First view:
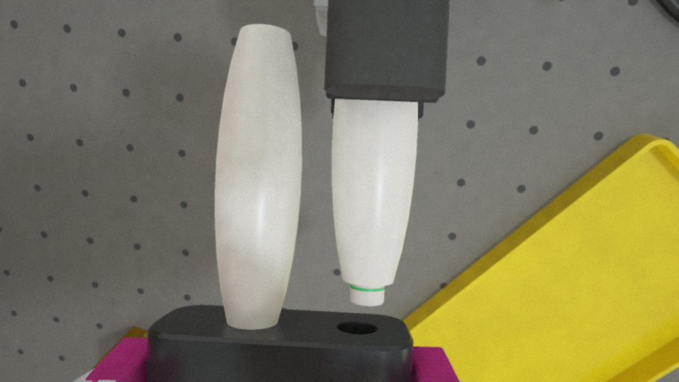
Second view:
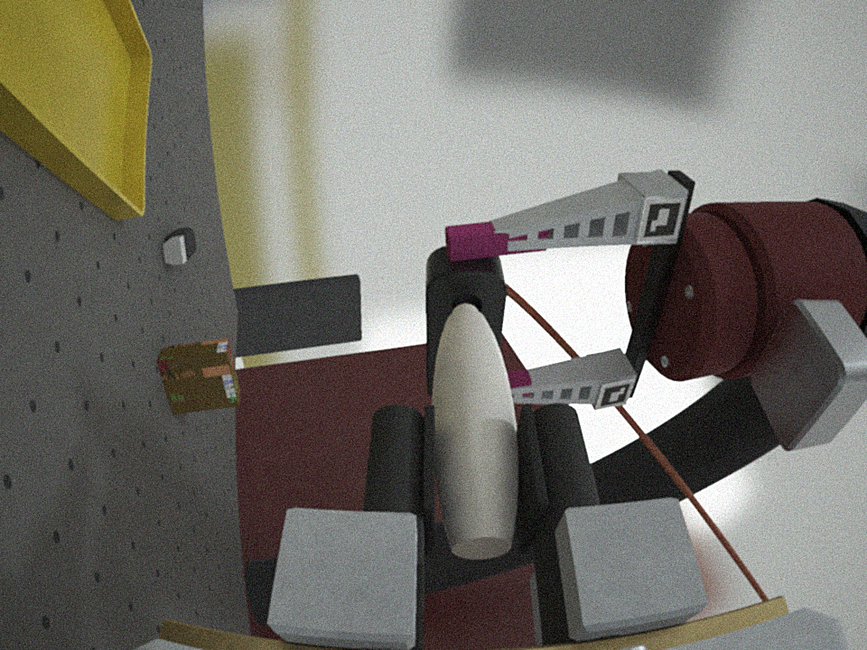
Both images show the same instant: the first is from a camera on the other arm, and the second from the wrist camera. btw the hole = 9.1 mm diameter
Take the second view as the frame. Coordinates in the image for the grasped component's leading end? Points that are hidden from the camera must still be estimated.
(465, 313)

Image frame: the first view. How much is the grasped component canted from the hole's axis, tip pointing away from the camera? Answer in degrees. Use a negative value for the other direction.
0

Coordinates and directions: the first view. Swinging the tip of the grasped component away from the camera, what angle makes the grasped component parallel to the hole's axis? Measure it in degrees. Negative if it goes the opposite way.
0

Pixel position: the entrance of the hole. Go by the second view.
(466, 306)

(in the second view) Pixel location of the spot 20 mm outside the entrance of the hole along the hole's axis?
(470, 350)

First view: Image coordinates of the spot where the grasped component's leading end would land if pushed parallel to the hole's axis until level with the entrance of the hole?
(365, 326)

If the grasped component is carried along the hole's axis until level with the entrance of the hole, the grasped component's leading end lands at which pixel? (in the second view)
(464, 301)

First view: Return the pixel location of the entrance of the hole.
(357, 327)

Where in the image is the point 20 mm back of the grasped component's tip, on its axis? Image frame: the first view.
(370, 217)

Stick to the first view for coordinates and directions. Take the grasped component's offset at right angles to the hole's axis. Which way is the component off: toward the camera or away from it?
Away from the camera, 1 mm.

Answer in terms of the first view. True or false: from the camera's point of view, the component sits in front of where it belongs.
False

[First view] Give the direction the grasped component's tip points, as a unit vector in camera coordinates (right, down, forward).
[-0.05, 1.00, 0.01]

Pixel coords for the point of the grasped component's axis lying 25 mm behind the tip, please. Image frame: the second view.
(470, 374)

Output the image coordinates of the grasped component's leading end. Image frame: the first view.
(366, 301)

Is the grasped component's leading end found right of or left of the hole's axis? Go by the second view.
Left

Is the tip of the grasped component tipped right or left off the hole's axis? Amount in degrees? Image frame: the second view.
0°
